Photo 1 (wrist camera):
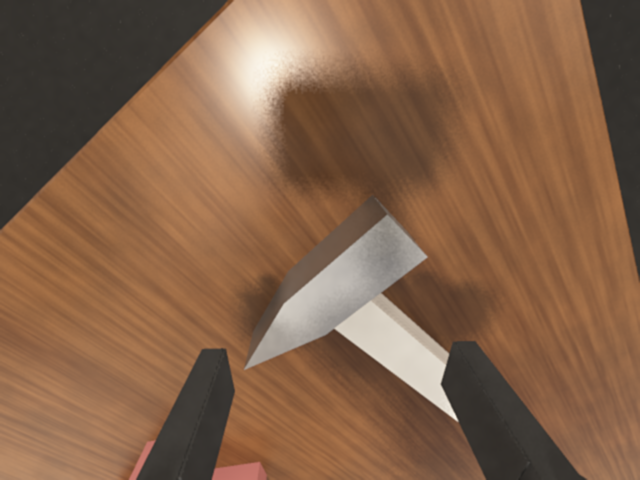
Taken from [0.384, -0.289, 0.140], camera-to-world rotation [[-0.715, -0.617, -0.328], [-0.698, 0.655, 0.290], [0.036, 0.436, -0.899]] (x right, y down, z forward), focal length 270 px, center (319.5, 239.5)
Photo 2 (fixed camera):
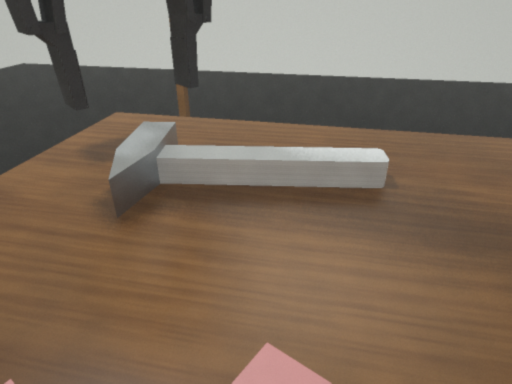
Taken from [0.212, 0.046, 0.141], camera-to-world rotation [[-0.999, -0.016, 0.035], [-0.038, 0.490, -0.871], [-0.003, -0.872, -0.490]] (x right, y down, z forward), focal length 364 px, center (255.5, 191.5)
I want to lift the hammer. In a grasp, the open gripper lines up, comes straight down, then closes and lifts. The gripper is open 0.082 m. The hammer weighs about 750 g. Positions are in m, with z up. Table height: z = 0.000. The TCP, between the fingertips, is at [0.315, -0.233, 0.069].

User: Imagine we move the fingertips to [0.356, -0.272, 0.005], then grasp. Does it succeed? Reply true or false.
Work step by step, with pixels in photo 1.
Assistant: Open fingertips: [243, 181] and [406, 179]
Their height above the table: 0.005 m
Way in: clear.
The fingers overlap it by 0.026 m from their tips.
They only catch its edge, so the first finger pushes it aside.
Answer: false
